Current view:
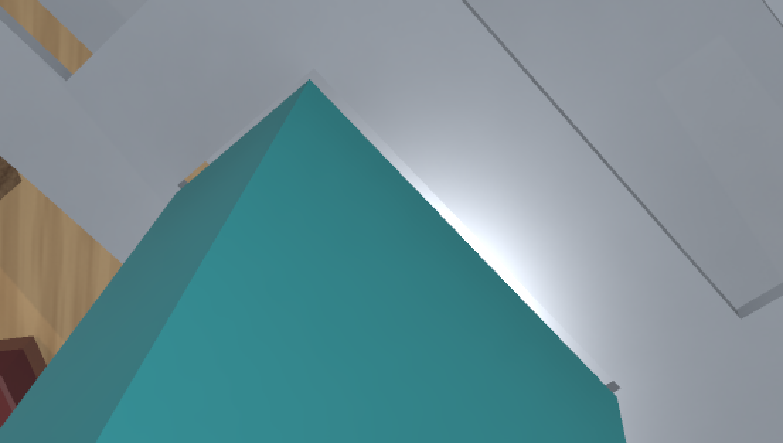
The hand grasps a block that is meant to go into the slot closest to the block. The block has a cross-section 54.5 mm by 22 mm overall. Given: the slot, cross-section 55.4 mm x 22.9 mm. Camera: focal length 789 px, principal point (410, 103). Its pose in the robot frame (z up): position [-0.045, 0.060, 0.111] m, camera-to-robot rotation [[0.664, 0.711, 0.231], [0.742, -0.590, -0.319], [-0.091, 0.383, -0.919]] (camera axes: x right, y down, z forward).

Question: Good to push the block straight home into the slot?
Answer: Yes. It's lined up and straight, so guide it straight in.

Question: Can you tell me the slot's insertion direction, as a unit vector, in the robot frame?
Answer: [0.00, 0.00, -1.00]

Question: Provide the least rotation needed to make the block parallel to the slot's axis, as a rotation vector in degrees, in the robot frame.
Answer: [0, 0, 0]

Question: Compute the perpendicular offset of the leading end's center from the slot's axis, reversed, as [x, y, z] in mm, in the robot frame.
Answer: [0.0, 0.1, 0.0]
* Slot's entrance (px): (405, 289)
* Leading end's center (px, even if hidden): (403, 295)
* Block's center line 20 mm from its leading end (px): (383, 421)
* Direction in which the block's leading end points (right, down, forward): [0.09, -0.38, 0.92]
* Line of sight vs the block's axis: 37 degrees
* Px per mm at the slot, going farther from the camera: 6.8
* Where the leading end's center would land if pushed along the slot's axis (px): (404, 289)
